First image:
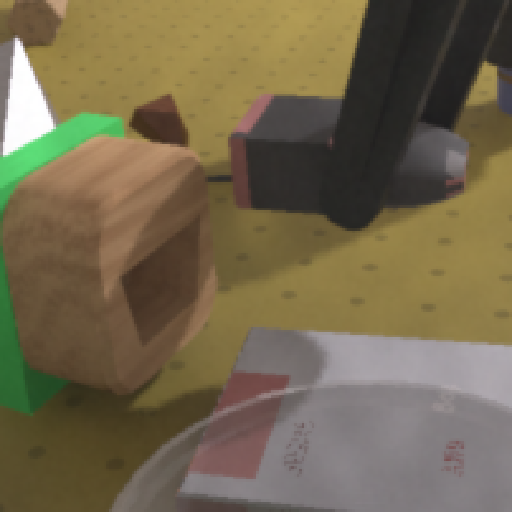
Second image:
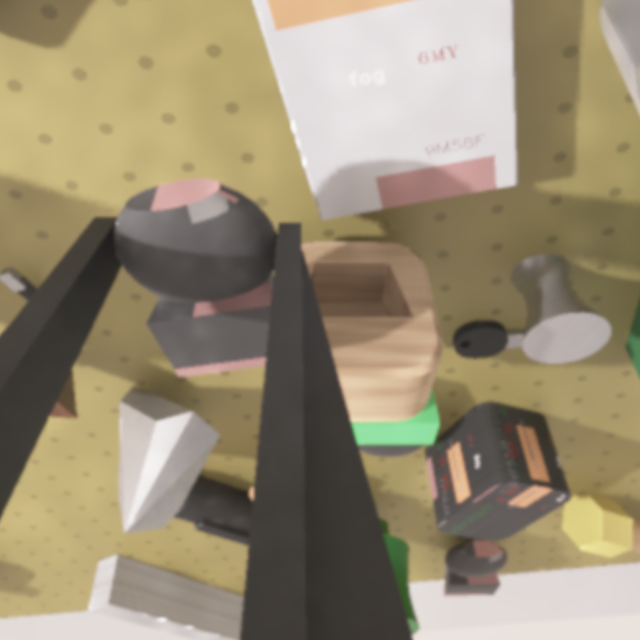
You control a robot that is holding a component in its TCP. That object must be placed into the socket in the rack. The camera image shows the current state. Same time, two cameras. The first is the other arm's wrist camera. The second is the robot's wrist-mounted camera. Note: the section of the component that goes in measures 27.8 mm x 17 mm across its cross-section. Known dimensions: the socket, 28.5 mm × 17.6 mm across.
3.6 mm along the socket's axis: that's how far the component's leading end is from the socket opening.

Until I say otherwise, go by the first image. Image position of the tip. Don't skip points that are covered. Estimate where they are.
(244, 152)

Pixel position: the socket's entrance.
(166, 283)

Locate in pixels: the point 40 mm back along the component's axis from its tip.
(437, 165)

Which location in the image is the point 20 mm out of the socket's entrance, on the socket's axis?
(255, 303)

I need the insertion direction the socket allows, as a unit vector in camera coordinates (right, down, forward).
[-0.87, -0.14, 0.48]

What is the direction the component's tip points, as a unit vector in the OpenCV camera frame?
[-0.97, -0.07, 0.24]

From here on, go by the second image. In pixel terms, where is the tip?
(242, 338)

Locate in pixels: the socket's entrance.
(354, 289)

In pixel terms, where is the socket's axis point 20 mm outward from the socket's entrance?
(361, 236)

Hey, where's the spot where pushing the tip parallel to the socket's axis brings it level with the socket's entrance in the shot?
(242, 347)

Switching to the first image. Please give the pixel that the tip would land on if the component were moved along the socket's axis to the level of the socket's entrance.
(230, 150)

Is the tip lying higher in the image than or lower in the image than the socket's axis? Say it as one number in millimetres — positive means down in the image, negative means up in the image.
-29

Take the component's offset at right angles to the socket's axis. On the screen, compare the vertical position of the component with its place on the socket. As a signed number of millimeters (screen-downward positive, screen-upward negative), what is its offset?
-29 mm

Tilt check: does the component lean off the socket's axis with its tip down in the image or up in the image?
down

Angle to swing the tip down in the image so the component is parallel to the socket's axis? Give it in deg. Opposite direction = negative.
-5

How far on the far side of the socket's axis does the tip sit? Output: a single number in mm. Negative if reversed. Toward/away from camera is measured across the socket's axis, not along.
+16

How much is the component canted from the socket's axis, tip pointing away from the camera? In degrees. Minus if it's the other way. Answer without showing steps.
-15

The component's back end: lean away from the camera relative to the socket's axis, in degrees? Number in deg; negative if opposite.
+15

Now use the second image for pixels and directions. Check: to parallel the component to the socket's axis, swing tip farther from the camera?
yes

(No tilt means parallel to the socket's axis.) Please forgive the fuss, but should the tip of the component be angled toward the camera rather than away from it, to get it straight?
No
